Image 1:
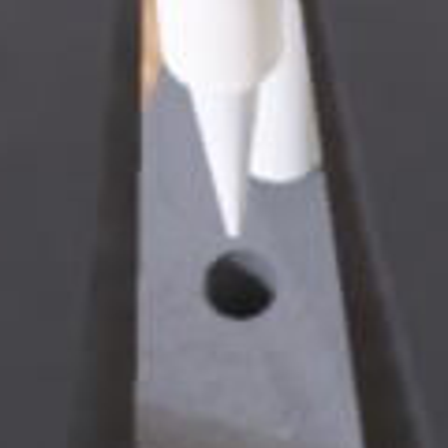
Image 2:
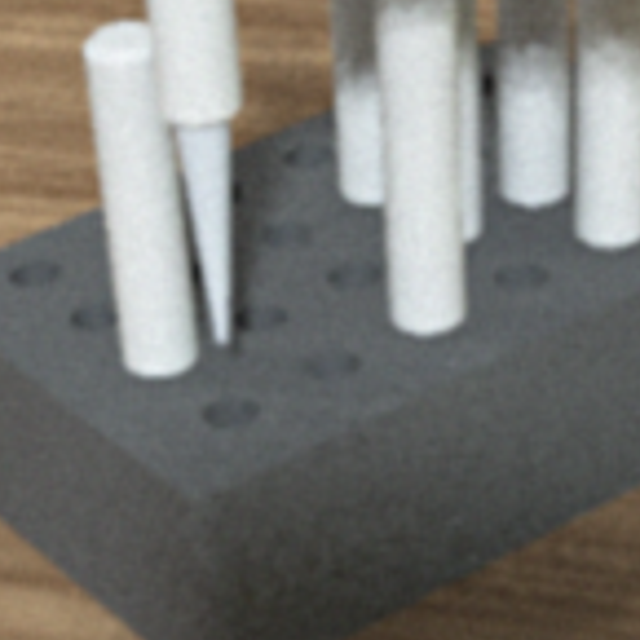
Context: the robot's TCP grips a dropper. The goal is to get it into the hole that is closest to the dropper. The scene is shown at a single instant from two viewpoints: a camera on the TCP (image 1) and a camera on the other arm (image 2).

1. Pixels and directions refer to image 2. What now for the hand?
It's lined up and straight, so push it straight in.
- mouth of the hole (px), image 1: [240, 284]
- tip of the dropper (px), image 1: [235, 229]
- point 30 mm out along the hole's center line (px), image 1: [226, 101]
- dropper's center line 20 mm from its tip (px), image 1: [227, 102]
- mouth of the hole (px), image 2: [231, 412]
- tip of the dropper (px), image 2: [222, 339]
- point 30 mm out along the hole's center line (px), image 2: [207, 174]
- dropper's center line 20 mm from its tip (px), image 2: [207, 176]
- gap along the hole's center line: 9.7 mm
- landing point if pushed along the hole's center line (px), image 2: [230, 412]
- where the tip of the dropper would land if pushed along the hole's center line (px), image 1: [239, 282]

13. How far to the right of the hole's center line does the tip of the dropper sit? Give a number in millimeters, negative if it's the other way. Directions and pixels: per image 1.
-0.1
